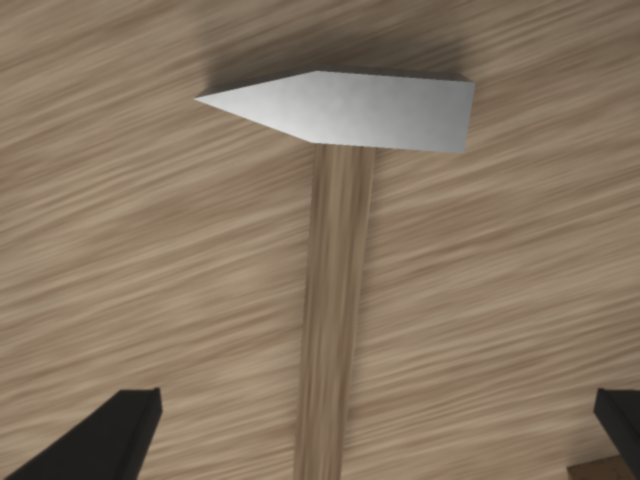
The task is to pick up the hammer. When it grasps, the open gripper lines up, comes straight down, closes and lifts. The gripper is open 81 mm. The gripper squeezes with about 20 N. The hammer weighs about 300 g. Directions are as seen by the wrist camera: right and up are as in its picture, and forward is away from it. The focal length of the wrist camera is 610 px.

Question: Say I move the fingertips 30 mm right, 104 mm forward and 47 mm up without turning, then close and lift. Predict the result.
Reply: A finger hits the hammer on the way in.

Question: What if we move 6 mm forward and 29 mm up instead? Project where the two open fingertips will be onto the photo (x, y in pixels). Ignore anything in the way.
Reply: [170, 245] and [580, 245]

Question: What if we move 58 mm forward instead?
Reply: [214, 345] and [502, 345]

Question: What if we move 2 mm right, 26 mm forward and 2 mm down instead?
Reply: [201, 378] and [555, 379]
